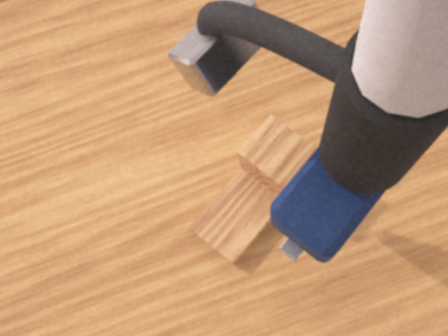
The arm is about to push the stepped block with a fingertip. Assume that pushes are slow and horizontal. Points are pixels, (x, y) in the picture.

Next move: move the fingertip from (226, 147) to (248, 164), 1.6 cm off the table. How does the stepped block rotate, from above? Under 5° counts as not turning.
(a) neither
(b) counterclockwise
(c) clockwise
a
